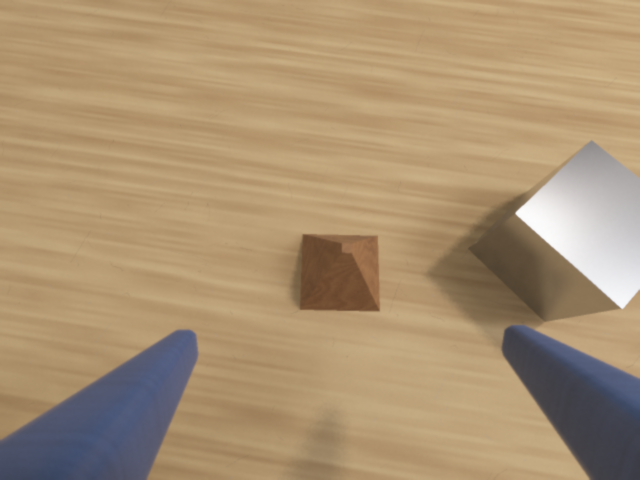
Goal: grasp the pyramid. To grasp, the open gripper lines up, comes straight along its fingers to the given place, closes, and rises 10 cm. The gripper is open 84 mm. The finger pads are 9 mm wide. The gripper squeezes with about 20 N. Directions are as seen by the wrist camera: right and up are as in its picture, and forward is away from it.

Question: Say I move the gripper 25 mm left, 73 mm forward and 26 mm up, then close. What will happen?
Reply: It's held firmly, and lifts cleanly.
